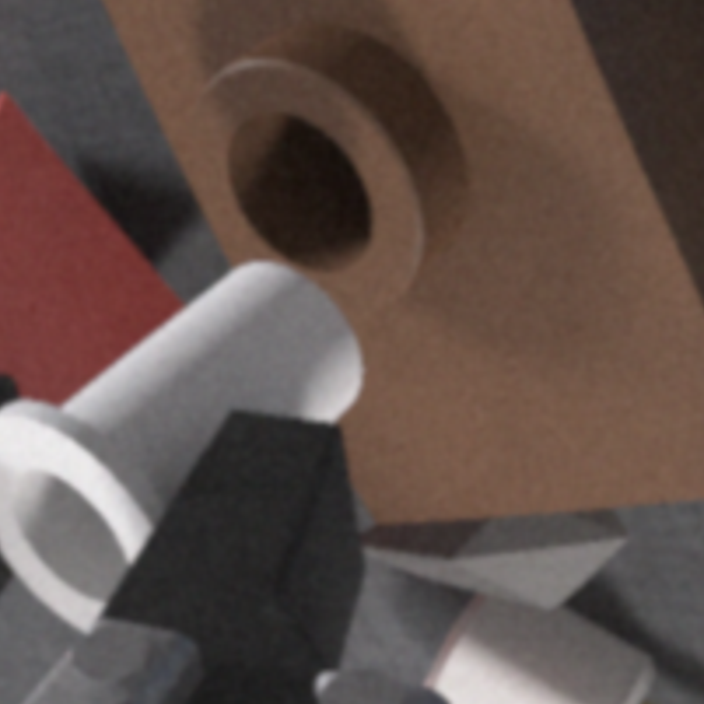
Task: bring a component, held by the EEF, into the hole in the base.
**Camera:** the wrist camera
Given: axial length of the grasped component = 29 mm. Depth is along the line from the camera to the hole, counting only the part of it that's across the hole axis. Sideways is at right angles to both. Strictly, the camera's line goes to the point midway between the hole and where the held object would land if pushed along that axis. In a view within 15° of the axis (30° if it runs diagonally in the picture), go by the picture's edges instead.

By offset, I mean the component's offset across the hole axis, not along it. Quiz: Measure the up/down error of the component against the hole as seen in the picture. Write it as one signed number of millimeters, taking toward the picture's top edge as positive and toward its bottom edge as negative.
-8.9 mm

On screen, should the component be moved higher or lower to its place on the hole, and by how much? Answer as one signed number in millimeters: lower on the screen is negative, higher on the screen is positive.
+8.9 mm

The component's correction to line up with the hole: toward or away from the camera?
Away

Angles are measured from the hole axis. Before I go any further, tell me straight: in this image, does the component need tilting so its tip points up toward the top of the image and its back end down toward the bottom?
Yes

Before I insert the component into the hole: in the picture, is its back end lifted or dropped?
Lifted

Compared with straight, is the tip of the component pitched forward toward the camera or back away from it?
The tip is pitched back away from the camera.
